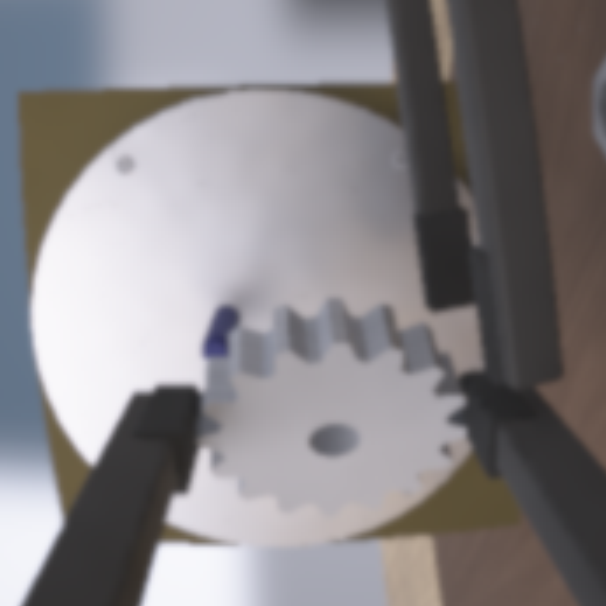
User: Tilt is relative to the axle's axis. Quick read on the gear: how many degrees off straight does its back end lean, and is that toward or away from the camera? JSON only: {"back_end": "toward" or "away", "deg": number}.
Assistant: {"back_end": "away", "deg": 25}
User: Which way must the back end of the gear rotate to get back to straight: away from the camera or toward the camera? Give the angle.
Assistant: Toward the camera, 25°
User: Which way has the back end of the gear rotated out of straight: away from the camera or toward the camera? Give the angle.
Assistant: Away from the camera, 25°
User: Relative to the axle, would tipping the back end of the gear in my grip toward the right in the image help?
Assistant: No
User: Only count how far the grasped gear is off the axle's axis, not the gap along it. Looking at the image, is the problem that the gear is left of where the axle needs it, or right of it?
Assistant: It's right of it.
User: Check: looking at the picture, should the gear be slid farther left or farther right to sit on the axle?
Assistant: Farther left
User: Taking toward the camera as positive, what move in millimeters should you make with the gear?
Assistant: -8 mm
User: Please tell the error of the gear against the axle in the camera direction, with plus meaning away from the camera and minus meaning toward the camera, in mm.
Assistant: -8 mm
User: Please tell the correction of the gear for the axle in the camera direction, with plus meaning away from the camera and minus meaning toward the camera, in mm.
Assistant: +8 mm
